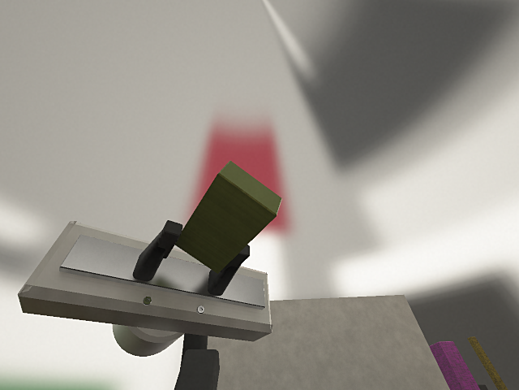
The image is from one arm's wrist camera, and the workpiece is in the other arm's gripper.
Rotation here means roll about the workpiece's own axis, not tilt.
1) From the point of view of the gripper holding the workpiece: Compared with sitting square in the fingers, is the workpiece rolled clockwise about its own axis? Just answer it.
No
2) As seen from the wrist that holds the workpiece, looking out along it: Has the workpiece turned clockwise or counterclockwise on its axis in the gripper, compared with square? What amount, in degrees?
Counterclockwise, 21.0°
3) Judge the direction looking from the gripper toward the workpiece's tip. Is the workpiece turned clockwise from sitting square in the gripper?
No
